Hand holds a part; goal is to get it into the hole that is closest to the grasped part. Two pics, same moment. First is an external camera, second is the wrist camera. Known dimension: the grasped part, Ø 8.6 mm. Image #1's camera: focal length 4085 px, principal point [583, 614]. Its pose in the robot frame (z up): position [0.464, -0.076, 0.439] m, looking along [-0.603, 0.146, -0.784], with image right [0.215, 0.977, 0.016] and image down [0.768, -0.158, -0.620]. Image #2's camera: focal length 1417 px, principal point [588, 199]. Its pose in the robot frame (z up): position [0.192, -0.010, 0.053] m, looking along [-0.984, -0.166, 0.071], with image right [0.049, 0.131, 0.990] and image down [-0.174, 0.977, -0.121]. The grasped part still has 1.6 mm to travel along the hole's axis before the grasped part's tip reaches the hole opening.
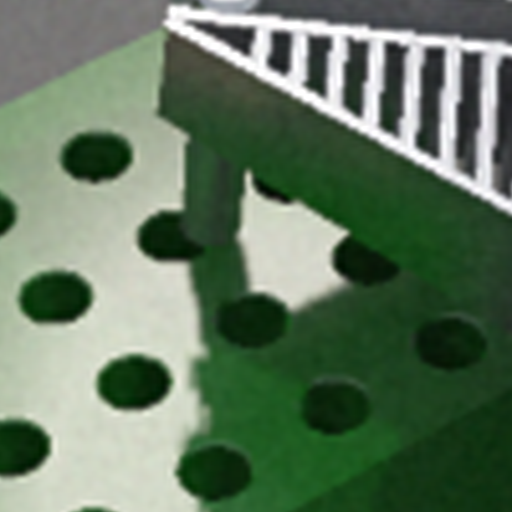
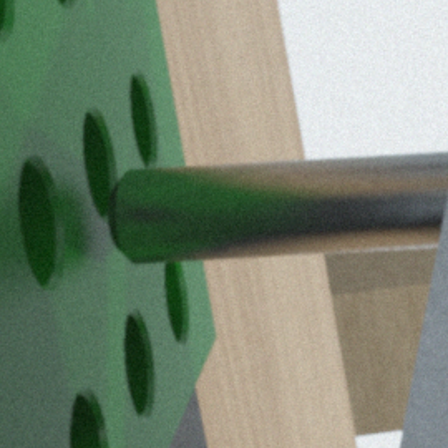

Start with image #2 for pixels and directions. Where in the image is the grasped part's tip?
[120, 217]

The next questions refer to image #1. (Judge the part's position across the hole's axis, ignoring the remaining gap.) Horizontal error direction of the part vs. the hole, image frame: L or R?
R

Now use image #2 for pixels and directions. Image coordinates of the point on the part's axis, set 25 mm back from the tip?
[394, 201]

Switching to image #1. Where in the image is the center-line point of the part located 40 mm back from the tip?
[224, 39]

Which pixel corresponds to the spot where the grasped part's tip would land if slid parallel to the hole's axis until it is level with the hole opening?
[212, 236]

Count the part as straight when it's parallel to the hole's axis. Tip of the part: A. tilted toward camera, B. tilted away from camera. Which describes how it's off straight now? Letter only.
B

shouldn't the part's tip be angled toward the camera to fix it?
yes

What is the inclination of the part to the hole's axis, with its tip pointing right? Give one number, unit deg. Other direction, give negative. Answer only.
-5

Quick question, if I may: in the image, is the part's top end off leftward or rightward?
It is off 5° rightward.

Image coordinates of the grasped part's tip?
[211, 228]

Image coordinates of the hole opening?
[173, 236]

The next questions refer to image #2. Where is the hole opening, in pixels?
[100, 164]

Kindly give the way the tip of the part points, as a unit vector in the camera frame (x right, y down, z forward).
[-1.00, 0.06, 0.04]

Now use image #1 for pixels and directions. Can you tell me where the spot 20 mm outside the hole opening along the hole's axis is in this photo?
[164, 135]

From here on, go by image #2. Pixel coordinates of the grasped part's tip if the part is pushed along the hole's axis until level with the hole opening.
[101, 220]

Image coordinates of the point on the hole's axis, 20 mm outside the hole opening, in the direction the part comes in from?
[319, 138]

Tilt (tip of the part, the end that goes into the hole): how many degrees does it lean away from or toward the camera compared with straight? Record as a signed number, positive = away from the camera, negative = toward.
7°

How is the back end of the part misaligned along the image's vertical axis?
Tilted down

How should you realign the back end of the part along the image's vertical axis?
Tilt it up

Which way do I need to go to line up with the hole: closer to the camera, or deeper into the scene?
Deeper into the scene.

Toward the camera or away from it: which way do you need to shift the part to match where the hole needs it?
Away
